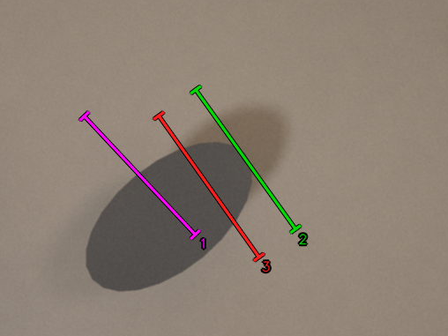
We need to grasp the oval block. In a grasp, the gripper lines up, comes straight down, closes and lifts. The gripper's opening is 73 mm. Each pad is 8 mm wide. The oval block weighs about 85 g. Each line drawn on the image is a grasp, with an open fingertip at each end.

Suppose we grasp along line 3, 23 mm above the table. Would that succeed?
Yes.
